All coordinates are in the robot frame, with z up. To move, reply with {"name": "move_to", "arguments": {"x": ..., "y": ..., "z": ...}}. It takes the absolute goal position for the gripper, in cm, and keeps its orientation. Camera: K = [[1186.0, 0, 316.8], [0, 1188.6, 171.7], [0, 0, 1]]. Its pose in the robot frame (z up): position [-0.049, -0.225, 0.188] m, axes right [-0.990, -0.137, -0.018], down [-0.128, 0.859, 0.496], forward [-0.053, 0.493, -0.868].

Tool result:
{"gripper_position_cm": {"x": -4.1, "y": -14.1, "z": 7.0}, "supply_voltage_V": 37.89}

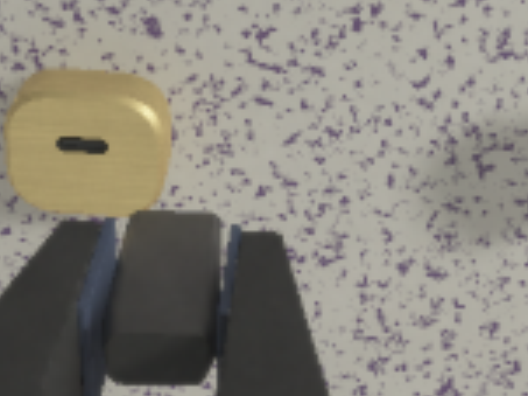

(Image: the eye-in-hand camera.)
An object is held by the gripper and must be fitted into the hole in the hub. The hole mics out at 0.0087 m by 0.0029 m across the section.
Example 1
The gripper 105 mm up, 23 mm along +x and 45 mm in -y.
{"name": "move_to", "arguments": {"x": -1.8, "y": -18.6, "z": 17.5}}
